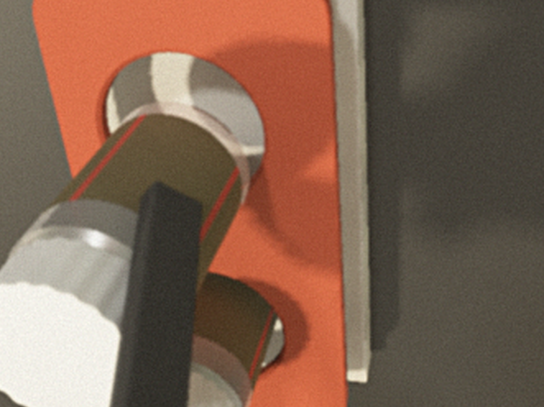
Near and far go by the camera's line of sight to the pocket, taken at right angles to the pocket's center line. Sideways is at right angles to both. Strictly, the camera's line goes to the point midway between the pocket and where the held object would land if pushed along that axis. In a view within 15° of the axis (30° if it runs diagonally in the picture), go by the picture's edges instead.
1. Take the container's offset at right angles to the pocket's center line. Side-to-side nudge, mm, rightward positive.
-3.9 mm
